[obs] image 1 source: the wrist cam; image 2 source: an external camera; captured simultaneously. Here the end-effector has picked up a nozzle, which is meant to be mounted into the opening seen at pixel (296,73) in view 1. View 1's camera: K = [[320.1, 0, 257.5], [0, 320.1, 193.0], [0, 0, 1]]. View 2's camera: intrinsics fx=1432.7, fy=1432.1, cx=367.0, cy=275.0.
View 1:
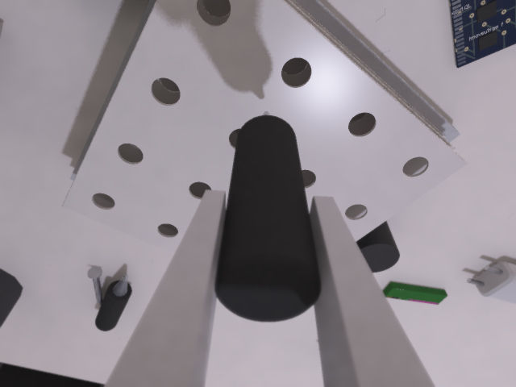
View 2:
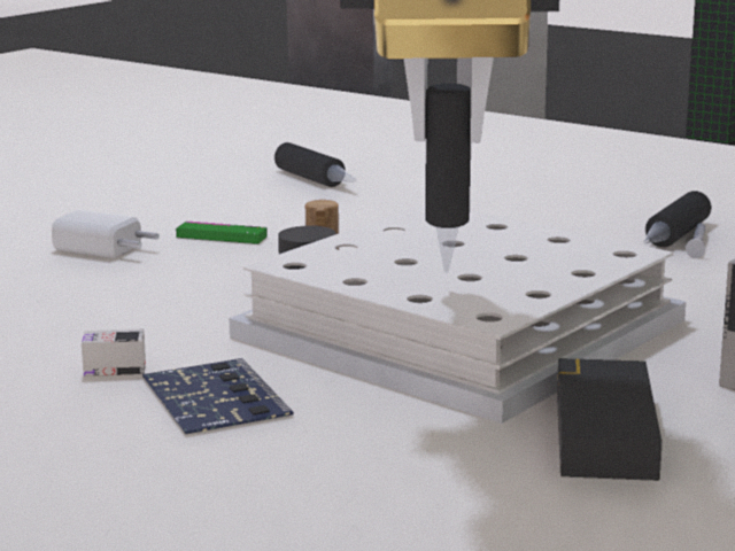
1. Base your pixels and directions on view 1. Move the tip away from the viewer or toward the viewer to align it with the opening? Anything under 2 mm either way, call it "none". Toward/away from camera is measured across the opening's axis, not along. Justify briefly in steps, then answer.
View 1: tip at [266, 113], opening at [296, 73]
View 2: tip at [446, 271], opening at [419, 298]
Let g be the gap along the axis, d the offset away from view 1's camera, and s the offset to the right in view 1
s ≈ -14.2 mm
In view 1 it looks 12.3 mm out along the axis: 0.36 g + 0.93 d + 0.13 s = 12.3
In view 2 it looks 13.0 mm out along the axis: 0.94 g + 0.33 d - 0.04 s = 13.0
Solving: g = 9.1 mm, d = 11.7 mm
Final answer: toward
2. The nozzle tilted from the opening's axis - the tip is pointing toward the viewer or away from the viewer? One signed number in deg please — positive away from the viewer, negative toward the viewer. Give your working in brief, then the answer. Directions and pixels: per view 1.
If it were straight, the nozzle would be seen about 27° from end-on
It's seen about 23° from end-on
Its back end leans 27 - 23 = 4° toward the viewer, so its tip points away from the viewer
Final answer: 4
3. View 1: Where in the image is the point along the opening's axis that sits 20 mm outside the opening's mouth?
[300, 93]
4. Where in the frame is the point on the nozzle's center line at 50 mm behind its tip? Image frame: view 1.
[266, 180]
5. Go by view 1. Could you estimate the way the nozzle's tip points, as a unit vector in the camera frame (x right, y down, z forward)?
[0.02, -0.59, 0.80]
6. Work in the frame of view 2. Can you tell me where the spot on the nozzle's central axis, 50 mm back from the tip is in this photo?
[448, 171]
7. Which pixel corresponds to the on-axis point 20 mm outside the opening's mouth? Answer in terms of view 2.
[419, 258]
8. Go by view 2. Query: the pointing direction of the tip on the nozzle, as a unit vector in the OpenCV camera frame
[0.01, 0.92, 0.39]
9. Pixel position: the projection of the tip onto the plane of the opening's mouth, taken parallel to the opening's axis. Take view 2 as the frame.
[446, 289]
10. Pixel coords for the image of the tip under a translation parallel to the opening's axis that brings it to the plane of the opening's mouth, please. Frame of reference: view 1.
[266, 104]
